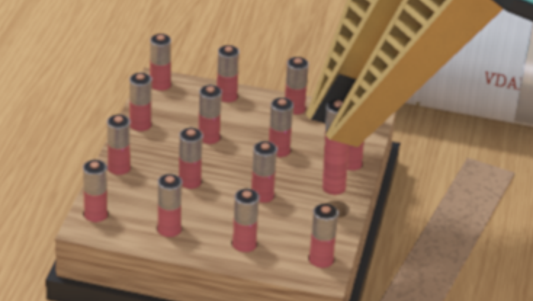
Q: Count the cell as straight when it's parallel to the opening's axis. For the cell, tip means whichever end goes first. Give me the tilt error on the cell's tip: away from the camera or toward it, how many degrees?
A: Toward the camera, 3°

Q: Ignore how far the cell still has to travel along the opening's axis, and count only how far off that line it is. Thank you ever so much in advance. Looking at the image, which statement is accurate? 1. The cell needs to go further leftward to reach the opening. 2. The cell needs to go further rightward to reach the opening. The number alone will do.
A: 2

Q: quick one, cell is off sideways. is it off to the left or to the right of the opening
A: to the left

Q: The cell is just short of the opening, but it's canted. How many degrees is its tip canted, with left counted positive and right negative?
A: -2°

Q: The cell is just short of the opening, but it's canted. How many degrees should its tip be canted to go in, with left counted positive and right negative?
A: +2°

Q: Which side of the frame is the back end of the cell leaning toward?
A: Left
